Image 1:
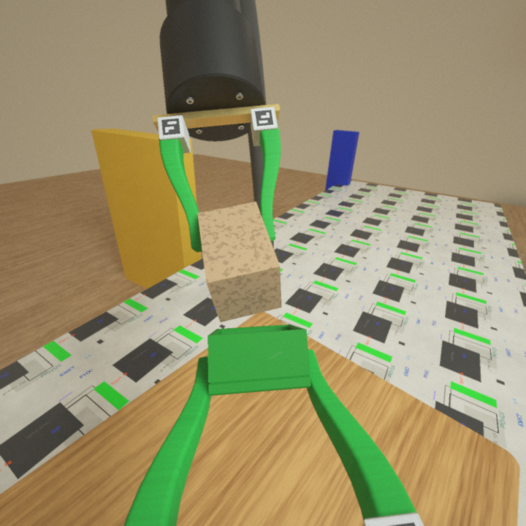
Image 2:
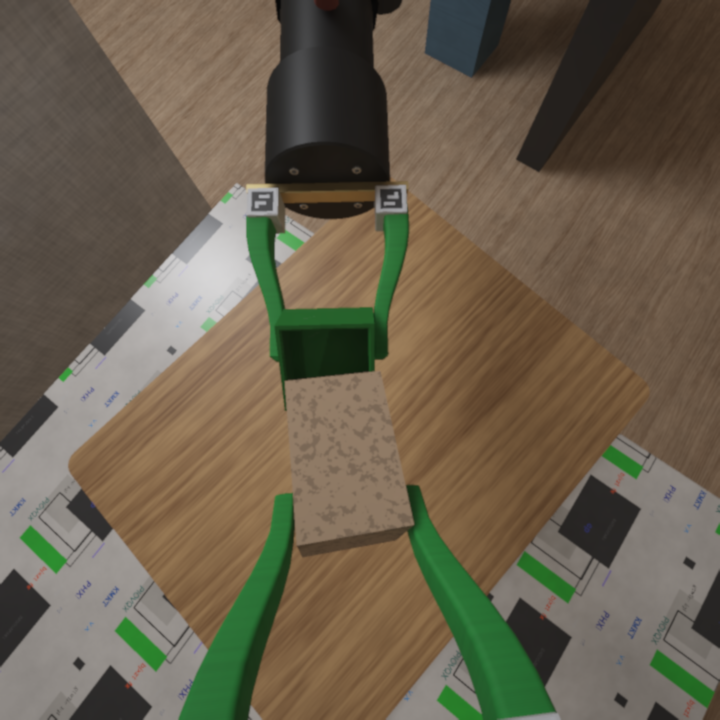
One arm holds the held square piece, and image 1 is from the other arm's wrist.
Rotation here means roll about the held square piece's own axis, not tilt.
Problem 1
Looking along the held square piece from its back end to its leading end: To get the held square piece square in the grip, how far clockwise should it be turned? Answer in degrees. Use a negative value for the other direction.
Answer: -2

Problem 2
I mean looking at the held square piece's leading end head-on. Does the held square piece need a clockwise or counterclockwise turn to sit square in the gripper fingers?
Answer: Clockwise
